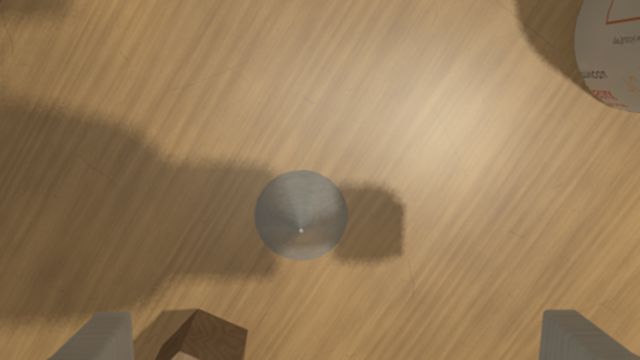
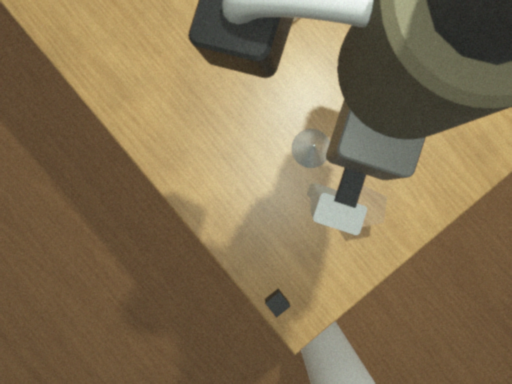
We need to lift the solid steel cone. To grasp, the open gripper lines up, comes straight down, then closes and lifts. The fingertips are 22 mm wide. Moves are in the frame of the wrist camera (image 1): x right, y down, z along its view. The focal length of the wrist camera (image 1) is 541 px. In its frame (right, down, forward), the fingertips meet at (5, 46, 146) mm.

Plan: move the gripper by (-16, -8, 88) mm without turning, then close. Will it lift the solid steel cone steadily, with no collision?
No
